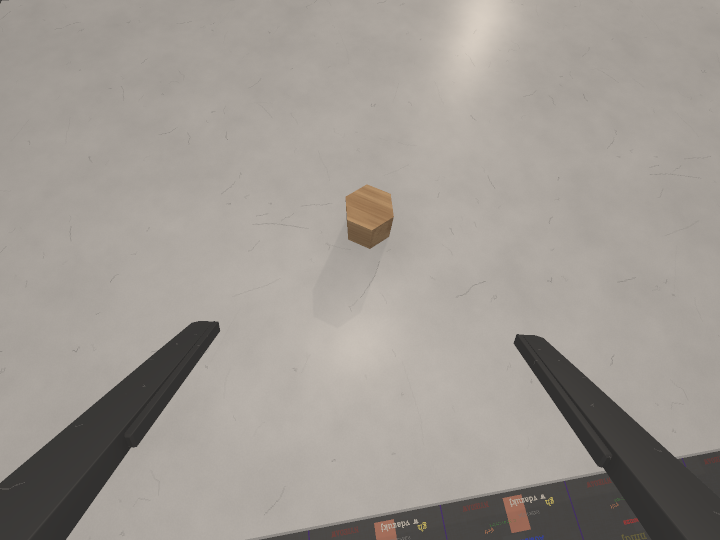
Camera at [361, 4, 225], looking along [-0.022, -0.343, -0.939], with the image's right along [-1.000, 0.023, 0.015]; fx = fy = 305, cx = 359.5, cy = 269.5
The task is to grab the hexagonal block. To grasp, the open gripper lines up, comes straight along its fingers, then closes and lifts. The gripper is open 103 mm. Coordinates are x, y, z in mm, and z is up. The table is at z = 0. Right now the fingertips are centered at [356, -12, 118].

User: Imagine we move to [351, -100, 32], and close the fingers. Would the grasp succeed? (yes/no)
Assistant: no

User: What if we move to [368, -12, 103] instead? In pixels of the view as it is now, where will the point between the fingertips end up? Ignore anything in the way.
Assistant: [336, 338]

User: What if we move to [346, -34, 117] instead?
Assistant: [391, 274]

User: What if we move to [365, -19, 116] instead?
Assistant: [342, 313]

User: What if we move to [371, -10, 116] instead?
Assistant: [325, 340]
